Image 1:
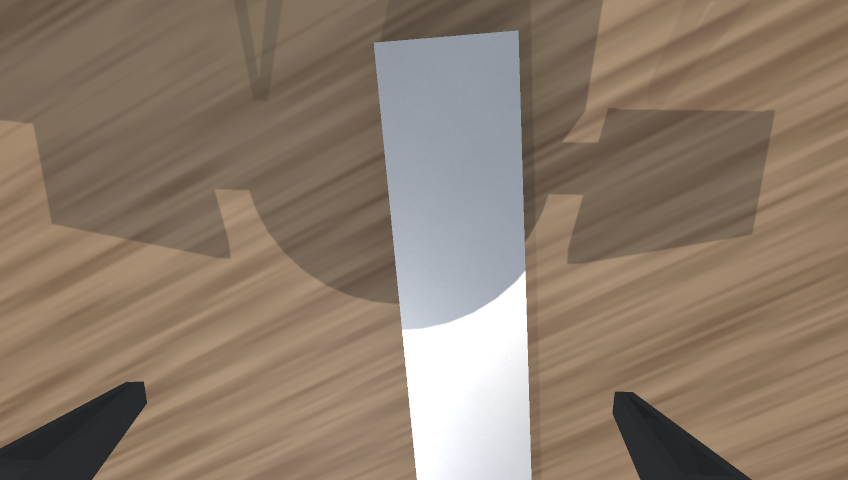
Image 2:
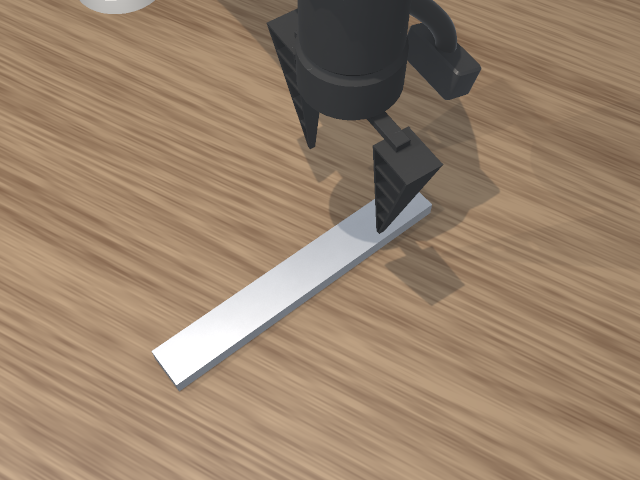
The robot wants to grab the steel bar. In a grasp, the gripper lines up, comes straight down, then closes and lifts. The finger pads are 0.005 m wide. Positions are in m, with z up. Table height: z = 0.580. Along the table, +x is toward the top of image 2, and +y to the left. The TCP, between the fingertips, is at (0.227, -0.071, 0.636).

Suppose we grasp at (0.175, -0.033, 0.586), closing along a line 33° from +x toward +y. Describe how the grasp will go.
It's held firmly, and lifts cleanly.
